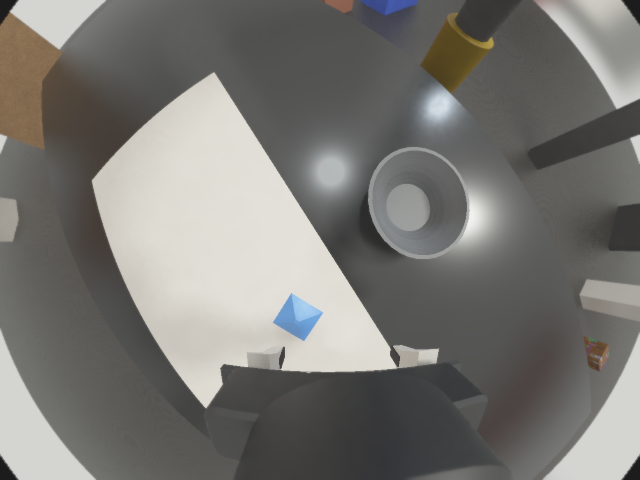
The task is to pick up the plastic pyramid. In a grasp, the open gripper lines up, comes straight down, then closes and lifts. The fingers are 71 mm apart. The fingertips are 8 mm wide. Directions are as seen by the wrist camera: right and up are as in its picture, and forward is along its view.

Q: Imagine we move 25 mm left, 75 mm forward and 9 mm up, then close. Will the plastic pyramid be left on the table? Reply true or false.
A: true

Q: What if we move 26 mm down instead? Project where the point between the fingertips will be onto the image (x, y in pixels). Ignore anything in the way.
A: [337, 384]

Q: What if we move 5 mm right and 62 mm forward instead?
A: [339, 322]

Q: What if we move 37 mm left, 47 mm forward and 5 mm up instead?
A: [291, 322]

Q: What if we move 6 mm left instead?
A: [328, 352]
